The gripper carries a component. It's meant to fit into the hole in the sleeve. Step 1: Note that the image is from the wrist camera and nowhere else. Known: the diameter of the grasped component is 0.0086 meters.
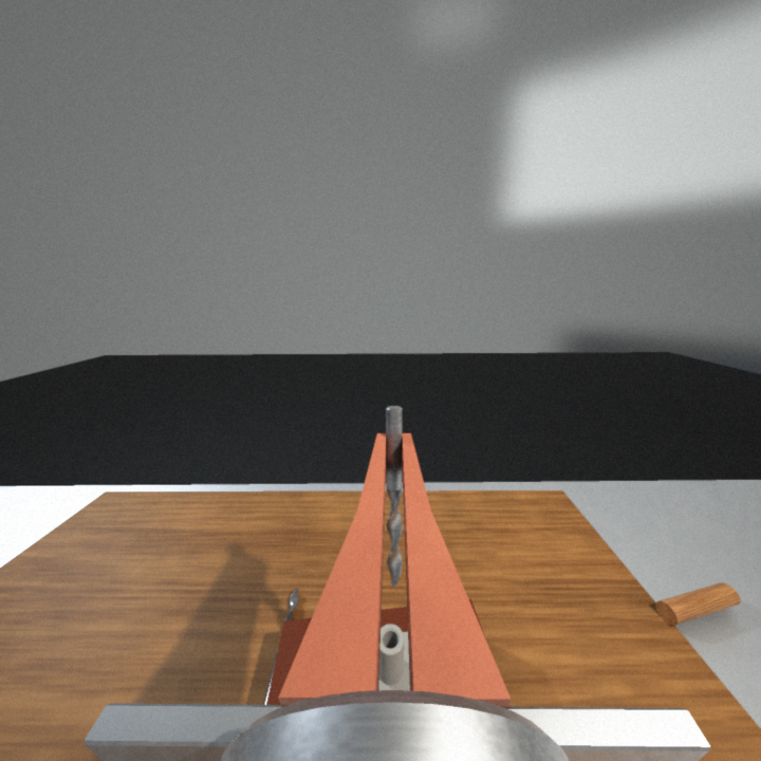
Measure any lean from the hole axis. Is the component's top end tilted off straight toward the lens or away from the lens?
Away from the lens, 11 degrees.

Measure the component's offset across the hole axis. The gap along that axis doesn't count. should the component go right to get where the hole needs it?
no

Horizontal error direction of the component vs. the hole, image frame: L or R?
R

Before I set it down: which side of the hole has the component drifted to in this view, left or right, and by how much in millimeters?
Right, 2.4 millimeters
